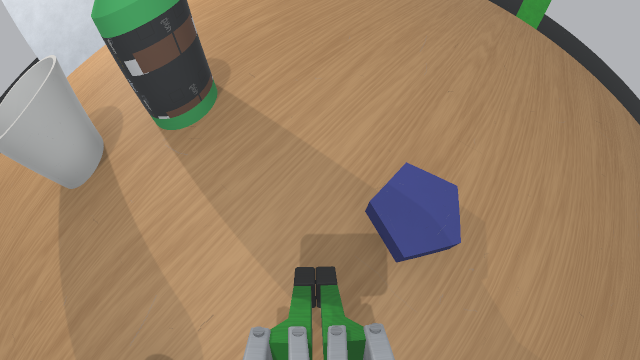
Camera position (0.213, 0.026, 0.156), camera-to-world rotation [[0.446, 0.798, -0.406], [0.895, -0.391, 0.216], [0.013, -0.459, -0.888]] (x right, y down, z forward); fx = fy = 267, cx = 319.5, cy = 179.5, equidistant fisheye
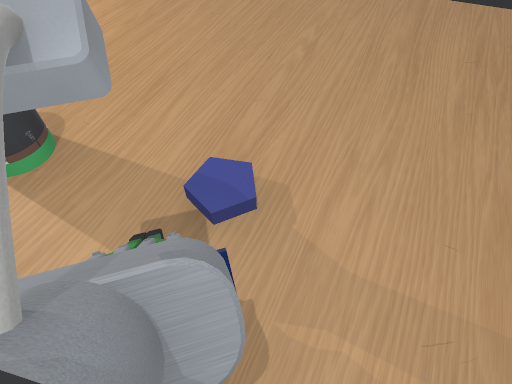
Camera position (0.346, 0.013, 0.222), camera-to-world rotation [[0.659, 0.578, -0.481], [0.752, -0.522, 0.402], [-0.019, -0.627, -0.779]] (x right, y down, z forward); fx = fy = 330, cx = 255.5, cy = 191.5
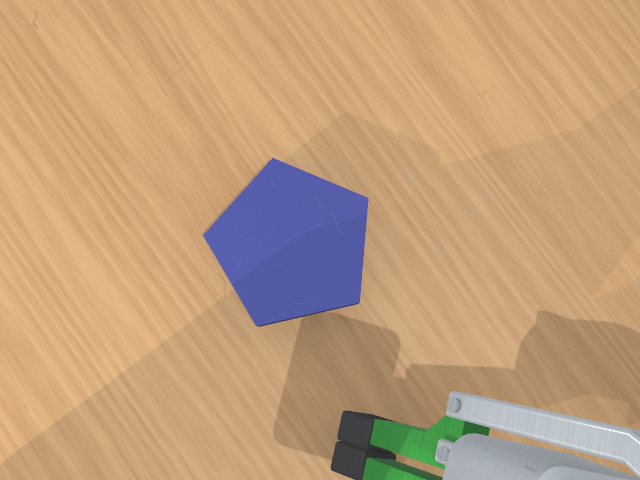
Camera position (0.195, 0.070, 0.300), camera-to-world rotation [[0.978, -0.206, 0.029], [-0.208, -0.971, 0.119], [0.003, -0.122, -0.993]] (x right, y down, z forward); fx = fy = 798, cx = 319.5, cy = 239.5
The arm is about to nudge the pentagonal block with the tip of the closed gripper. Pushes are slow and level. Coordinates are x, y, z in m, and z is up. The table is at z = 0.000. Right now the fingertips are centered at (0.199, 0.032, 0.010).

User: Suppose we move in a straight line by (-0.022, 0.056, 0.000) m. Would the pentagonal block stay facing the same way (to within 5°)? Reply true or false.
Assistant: false

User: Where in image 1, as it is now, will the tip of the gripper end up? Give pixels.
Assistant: (382, 203)
